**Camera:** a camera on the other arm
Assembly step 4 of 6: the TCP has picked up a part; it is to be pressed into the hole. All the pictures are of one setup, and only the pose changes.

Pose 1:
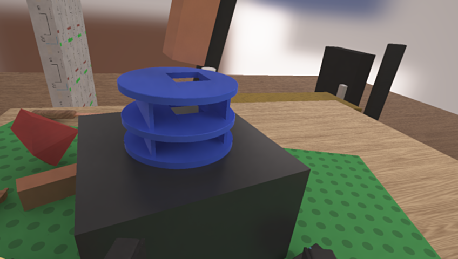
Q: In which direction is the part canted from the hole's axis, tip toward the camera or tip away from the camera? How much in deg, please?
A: Toward, 2 deg

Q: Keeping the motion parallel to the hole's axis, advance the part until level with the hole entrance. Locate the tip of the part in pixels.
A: (182, 76)

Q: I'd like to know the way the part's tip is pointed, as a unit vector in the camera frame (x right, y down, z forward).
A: [-0.28, 0.89, 0.37]

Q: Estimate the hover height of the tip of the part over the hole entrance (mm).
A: 14.4 mm

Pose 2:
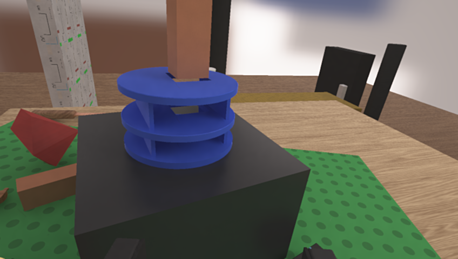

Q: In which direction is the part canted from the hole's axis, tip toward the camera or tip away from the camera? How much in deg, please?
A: 0 deg

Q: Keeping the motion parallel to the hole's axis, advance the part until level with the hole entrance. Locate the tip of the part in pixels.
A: (187, 76)

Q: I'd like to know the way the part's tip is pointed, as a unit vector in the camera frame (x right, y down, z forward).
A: [-0.08, 0.89, 0.44]

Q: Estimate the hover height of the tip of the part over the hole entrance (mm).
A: 1.7 mm

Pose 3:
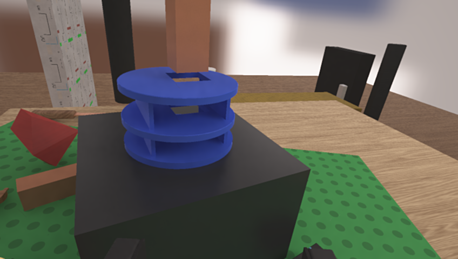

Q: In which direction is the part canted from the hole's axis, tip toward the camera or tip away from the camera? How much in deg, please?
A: 0 deg

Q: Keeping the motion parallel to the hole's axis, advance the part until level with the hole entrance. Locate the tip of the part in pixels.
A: (187, 76)

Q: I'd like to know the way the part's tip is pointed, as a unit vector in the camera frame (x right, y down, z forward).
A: [-0.07, 0.89, 0.45]

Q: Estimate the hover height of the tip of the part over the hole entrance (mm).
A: 6.3 mm

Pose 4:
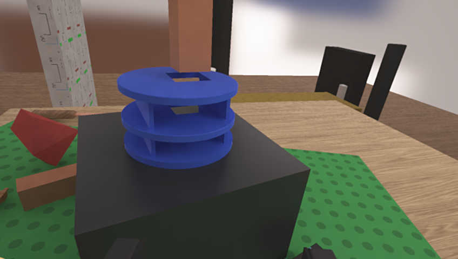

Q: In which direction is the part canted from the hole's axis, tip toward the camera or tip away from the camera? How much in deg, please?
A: Toward, 3 deg

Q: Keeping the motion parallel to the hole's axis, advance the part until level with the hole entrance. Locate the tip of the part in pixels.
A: (190, 75)

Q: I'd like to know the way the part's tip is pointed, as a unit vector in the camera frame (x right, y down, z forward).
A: [-0.06, 0.91, 0.40]

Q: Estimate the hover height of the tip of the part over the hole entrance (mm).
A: 5.7 mm
